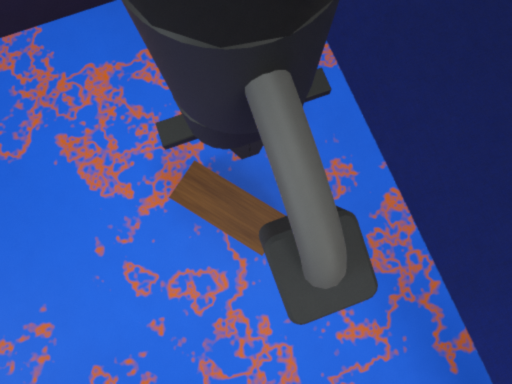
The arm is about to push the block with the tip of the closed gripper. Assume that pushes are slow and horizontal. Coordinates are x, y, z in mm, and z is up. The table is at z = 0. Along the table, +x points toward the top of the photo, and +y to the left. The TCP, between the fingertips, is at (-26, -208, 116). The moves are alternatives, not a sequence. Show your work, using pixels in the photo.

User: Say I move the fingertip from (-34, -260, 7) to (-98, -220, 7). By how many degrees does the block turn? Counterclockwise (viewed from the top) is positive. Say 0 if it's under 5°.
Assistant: Center of mass: (228, 208)
Path: (298, 190) to (263, 249)
Looking along the push, its line passes 54 mm left of the center of mass.
Pushing on the left turns it clockwise.
Answer: -36

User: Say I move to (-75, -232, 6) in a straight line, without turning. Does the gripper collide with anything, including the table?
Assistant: Path of the gripper's tip: (248, 152) to (273, 227)
Height above the table: 116 mm to 6 mm
After 98 mm, a finger hits the block at (270, 219).
Answer: Yes.

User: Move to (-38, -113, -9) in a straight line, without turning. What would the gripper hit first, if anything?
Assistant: Path of the gripper's tip: (248, 152) to (170, 197)
Height above the table: 116 mm to -9 mm
After 112 mm, a finger hits the block at (188, 191).
Answer: The block

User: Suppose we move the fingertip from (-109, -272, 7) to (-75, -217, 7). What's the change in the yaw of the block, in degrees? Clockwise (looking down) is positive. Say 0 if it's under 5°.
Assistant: Center of mass: (228, 208)
Path: (311, 260) to (260, 228)
The line of the push goes through the center of mass.
That leaves almost no lever to turn it.
Answer: 0
